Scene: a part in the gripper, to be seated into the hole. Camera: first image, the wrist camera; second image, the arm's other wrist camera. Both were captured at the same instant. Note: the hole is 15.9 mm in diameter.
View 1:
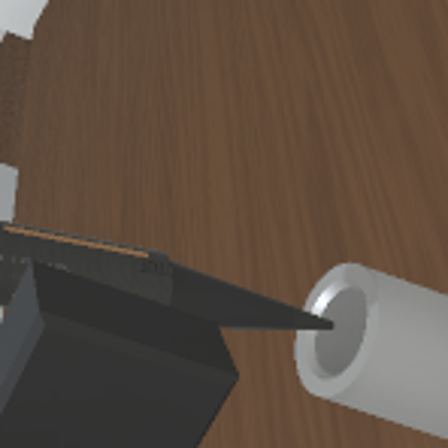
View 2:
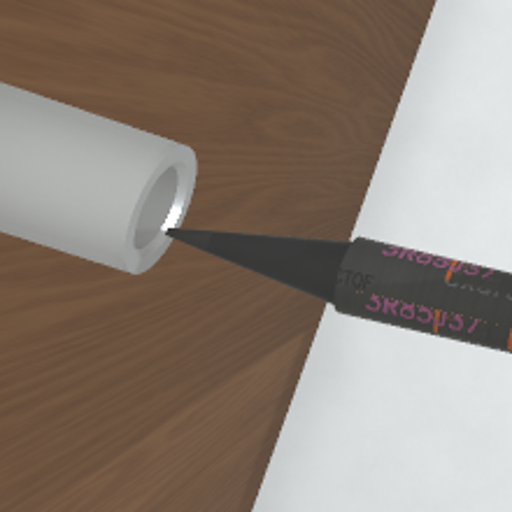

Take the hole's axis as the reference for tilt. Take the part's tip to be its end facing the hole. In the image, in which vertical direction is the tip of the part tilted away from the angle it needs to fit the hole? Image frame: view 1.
Up
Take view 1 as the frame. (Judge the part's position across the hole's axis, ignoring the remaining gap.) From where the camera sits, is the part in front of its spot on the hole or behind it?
in front
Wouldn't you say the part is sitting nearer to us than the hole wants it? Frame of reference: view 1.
Yes
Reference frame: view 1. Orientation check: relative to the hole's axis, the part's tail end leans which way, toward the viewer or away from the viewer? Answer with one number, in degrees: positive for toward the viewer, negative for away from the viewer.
-1
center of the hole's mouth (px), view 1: [334, 328]
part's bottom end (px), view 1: [332, 325]
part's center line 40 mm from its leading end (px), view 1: [115, 284]
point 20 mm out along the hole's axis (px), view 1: [234, 294]
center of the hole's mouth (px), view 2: [162, 209]
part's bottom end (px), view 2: [167, 231]
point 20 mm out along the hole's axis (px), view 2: [272, 246]
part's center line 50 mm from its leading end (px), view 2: [443, 297]
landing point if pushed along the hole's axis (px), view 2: [151, 226]
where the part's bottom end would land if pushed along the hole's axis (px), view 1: [346, 330]
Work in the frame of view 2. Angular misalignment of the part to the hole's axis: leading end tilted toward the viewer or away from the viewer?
away
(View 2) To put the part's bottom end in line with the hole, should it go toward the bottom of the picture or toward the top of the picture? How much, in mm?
up, 3.4 mm
